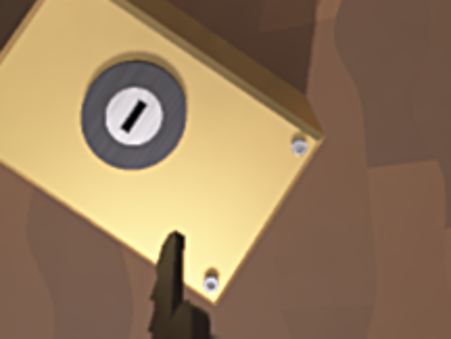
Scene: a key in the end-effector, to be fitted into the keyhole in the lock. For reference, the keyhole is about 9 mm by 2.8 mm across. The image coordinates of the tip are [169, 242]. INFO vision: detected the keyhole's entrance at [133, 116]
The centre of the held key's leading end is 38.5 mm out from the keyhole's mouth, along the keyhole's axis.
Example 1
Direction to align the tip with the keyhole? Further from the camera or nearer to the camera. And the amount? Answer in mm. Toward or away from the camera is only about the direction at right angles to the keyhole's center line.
6.1 mm nearer
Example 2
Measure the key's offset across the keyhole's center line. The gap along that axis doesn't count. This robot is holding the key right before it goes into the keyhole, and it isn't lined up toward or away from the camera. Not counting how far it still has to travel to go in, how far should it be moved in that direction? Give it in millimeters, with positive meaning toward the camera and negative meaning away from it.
+6.1 mm
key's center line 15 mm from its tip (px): [165, 299]
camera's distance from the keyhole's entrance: 17.0 cm
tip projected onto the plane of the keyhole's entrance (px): [176, 146]
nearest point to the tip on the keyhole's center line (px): [112, 202]
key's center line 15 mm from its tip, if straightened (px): [165, 299]
